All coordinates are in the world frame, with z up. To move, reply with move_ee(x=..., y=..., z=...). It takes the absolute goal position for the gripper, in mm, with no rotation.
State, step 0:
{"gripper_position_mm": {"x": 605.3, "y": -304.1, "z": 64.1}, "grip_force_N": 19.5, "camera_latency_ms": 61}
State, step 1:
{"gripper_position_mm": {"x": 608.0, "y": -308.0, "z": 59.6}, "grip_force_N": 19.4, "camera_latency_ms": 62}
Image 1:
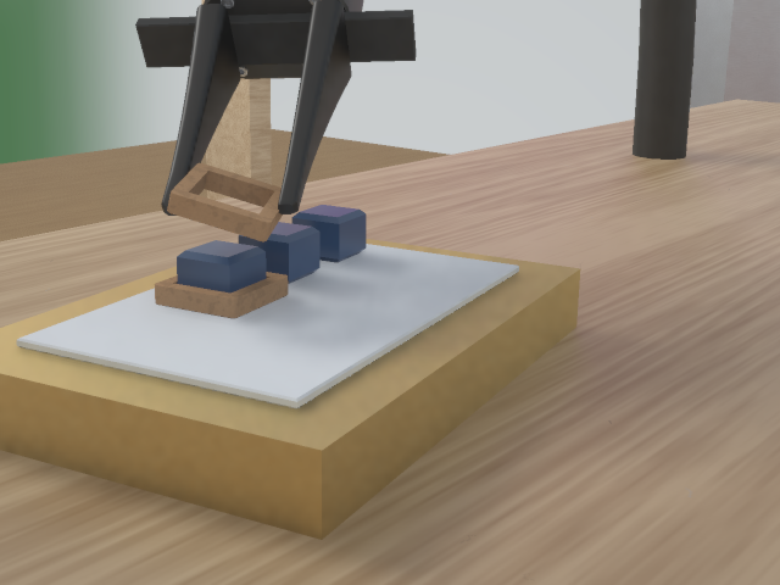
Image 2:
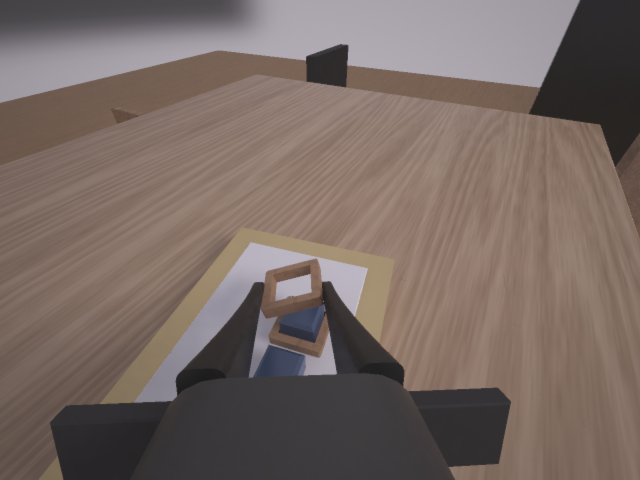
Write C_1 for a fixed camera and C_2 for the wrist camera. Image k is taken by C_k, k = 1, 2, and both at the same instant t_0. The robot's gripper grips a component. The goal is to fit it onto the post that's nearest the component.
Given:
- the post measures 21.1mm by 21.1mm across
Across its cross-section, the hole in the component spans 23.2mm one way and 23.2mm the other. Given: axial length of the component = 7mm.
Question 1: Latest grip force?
19.4 N

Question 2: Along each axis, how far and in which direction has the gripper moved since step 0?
{"x": 2.7, "y": -3.9, "z": -4.5}

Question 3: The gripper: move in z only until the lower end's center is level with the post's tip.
move_ee(x=608.0, y=-308.0, z=45.8)
